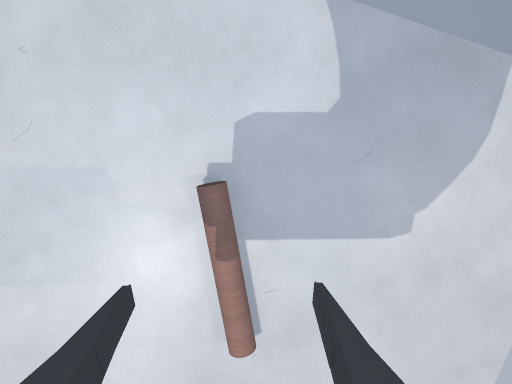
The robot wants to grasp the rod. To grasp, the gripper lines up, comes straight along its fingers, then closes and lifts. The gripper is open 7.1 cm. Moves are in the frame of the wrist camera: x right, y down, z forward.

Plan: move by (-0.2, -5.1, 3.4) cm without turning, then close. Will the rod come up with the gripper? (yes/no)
no
